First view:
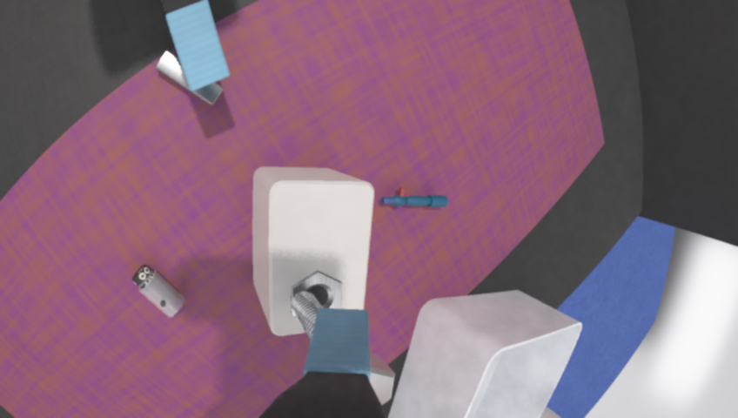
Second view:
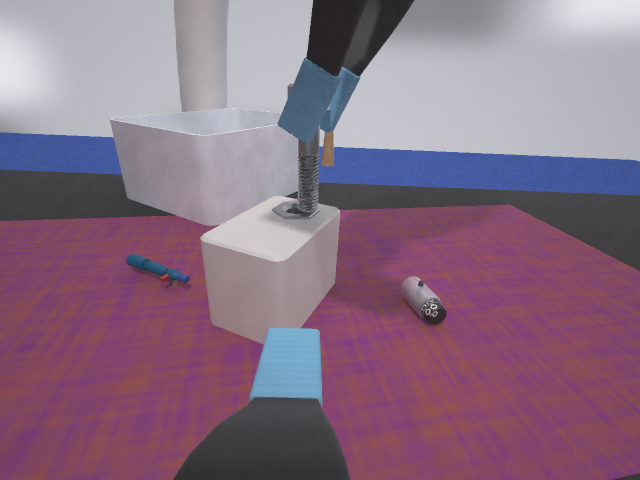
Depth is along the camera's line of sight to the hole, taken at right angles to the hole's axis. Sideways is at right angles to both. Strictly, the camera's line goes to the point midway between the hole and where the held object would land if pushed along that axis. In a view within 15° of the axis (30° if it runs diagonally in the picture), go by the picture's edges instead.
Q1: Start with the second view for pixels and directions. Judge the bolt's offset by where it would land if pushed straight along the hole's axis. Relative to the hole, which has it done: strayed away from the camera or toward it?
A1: toward
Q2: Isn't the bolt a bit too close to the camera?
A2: Yes
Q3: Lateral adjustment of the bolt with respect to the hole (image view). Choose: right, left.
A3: Left
